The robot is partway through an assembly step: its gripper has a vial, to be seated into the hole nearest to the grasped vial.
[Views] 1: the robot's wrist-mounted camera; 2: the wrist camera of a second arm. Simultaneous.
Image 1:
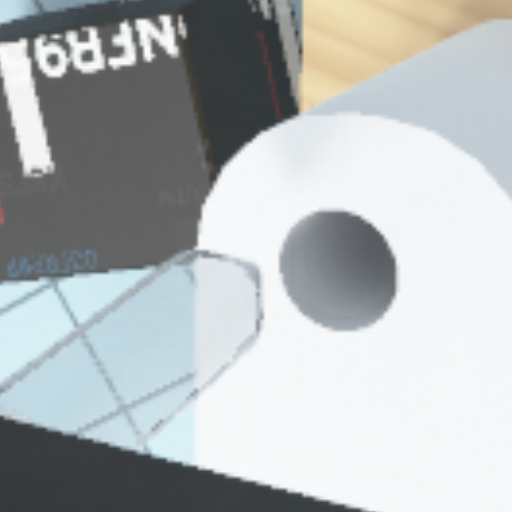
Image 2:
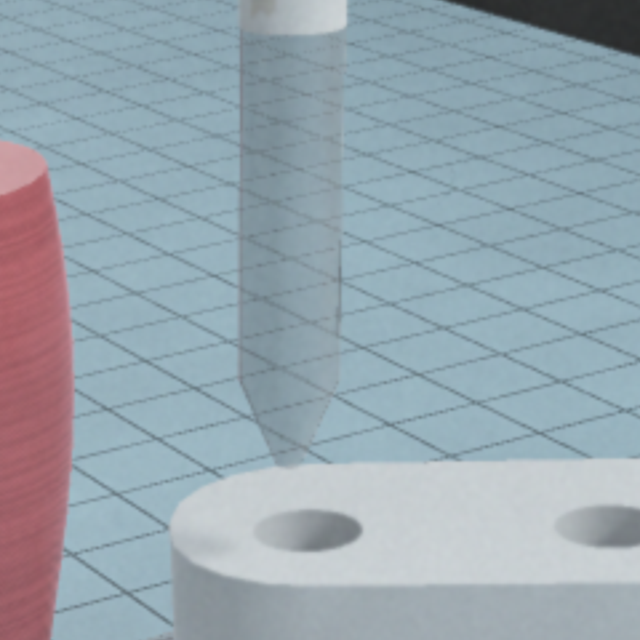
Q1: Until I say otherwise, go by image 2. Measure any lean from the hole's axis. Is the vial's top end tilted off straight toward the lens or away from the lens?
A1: Away from the lens, 3.5 degrees.
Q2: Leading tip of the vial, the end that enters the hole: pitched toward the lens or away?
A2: Toward the lens
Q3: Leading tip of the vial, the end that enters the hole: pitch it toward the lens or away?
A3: Away
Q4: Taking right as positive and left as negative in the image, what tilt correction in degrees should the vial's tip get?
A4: 1.8°
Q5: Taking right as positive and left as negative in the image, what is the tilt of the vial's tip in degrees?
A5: -1.8°
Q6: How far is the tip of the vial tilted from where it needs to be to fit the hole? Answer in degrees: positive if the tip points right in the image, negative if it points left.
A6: -1.8°
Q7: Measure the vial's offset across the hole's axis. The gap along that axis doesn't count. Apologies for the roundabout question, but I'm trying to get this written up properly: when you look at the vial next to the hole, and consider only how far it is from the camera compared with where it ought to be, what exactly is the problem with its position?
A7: It's too close to the camera
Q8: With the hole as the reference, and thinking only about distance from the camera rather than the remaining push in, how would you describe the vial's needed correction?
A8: Further from the camera
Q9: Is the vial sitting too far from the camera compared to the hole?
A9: No
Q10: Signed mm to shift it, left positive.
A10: -1.5 mm
